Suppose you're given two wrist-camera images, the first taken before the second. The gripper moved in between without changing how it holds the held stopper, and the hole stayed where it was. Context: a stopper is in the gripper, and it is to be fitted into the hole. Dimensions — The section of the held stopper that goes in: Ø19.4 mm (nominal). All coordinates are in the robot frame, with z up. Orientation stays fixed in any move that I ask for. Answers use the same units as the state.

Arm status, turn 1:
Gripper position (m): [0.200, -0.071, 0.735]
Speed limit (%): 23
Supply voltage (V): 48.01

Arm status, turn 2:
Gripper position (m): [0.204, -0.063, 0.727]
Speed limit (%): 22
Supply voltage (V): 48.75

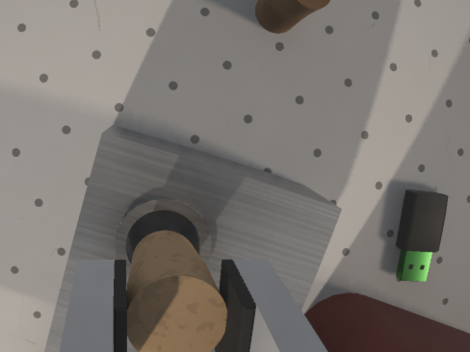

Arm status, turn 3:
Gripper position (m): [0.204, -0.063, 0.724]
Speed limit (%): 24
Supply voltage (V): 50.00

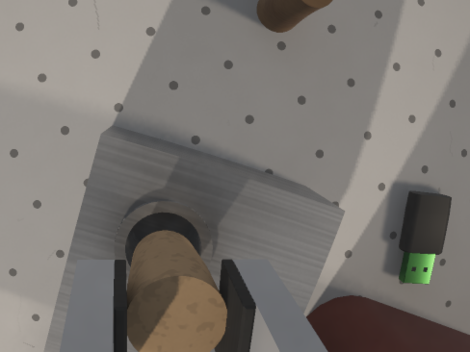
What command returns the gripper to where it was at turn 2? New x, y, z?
[0.204, -0.063, 0.727]

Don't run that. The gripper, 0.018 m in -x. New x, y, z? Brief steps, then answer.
Now at [0.204, -0.063, 0.724]
Move by [-0.018, 0.000, 0.000]
x: 0.204 - 0.018 = 0.186
y: -0.063 + 0.000 = -0.063
z: 0.724 + 0.000 = 0.724
=> [0.186, -0.063, 0.724]

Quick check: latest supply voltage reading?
50.00 V
